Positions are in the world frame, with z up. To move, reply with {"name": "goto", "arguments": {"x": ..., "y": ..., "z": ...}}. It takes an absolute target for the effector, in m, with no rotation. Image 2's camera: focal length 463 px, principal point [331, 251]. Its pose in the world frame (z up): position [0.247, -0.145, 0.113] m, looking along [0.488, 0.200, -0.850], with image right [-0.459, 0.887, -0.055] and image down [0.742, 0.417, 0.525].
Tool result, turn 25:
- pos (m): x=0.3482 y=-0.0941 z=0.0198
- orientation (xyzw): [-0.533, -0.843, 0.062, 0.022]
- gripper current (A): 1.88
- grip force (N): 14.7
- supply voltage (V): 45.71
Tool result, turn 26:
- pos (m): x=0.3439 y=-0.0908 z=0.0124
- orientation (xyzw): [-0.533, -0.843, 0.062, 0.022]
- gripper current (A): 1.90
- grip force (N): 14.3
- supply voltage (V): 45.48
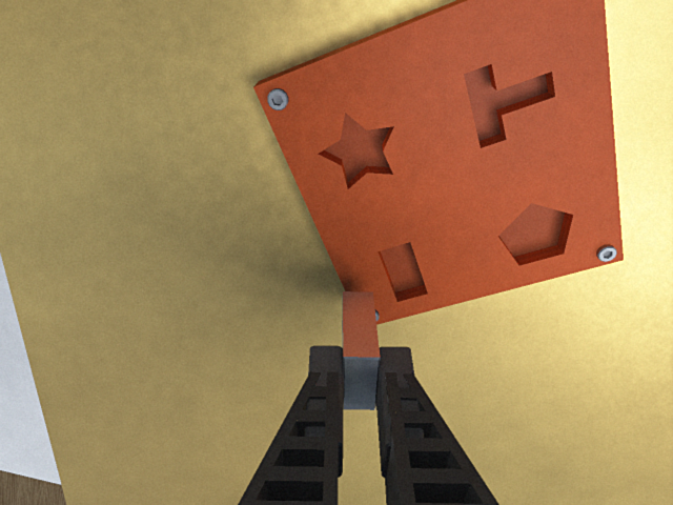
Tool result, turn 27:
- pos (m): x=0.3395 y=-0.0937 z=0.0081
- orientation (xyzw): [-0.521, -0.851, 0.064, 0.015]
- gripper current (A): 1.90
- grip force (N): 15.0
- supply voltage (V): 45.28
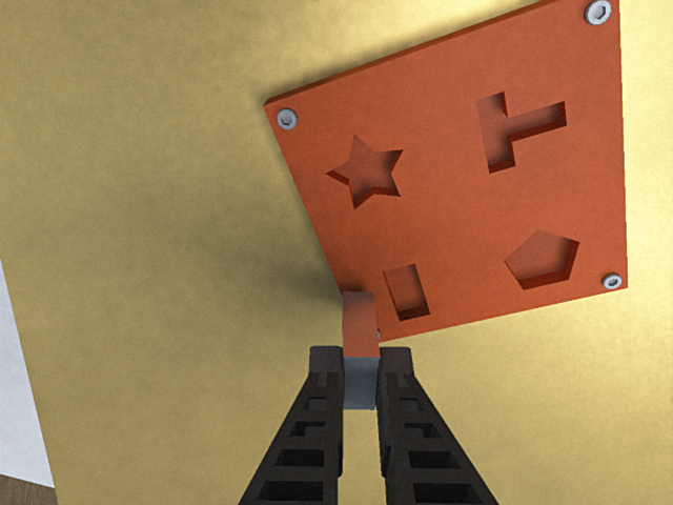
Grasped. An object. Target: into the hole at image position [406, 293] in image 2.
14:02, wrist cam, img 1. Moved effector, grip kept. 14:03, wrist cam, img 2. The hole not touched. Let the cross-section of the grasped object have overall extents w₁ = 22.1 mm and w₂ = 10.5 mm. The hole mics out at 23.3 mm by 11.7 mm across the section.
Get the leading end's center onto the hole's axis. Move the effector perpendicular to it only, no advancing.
{"name": "goto", "arguments": {"x": 0.3250, "y": -0.0815, "z": 0.0081}}

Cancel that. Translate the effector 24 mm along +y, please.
{"name": "goto", "arguments": {"x": 0.3395, "y": -0.0697, "z": 0.0081}}
